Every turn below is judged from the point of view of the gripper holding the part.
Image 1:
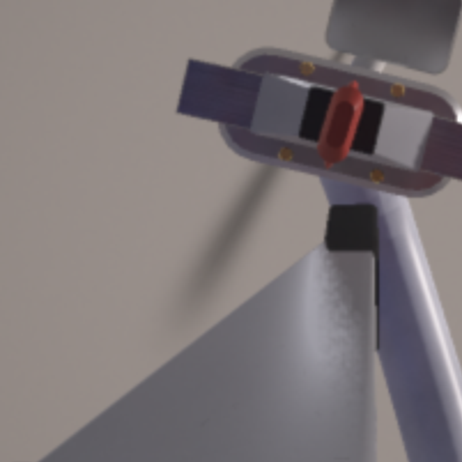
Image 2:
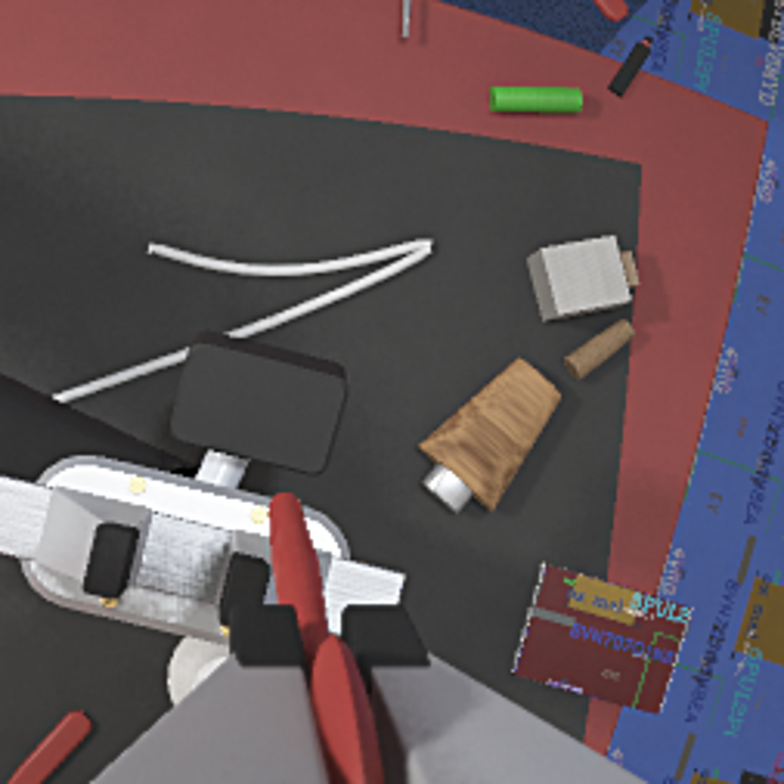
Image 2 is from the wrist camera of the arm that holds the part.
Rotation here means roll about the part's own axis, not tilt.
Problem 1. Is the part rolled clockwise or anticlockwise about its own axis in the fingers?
Anticlockwise
